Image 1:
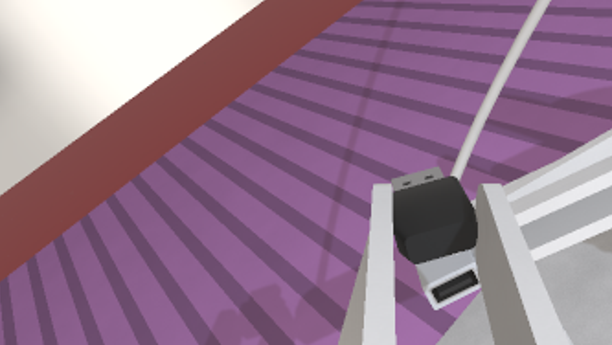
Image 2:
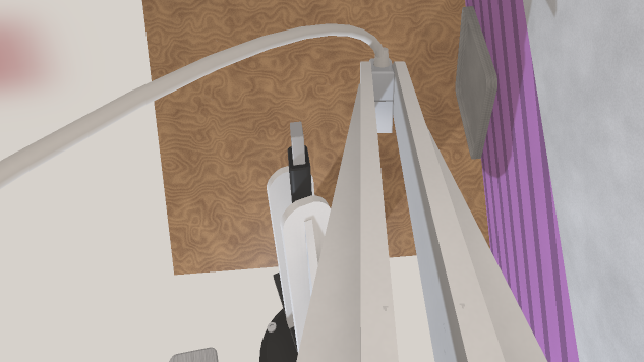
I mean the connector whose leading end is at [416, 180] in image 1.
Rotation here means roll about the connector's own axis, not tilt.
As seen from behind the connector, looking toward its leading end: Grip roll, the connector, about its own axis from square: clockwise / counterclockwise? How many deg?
Counterclockwise, 14°
